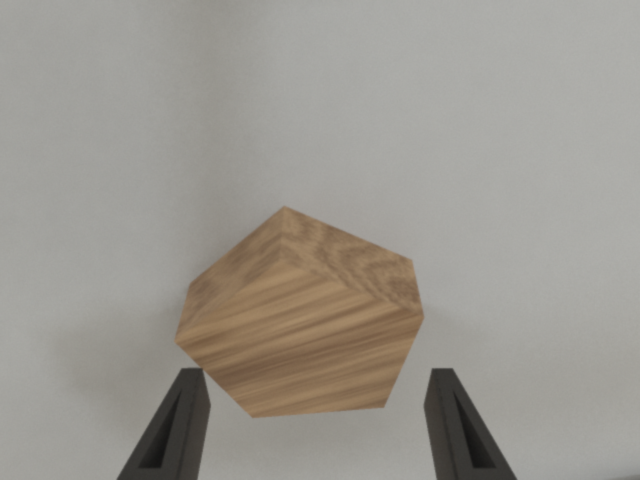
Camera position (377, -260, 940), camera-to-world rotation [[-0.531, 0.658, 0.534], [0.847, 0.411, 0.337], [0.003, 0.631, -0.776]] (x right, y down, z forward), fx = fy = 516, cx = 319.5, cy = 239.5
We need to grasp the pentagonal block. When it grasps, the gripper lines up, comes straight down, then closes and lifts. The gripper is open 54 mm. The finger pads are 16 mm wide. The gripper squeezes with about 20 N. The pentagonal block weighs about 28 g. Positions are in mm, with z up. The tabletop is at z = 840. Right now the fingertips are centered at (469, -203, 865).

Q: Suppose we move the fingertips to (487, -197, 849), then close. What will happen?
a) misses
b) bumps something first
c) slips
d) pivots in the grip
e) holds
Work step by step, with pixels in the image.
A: Open fingertips: (208, 377) and (394, 377)
Their height above the table: 9 mm
Way in: clear.
The fingers overlap it by 11 mm from their tips.
Width at the pads: 41 mm
Once gripped, the pads press on it about 20° from head-on.
Weight: about 28 g
Center of mass: (303, 324), 23 mm horizontally from the middle of where it's gripped
The pads can hold that.
Answer: e
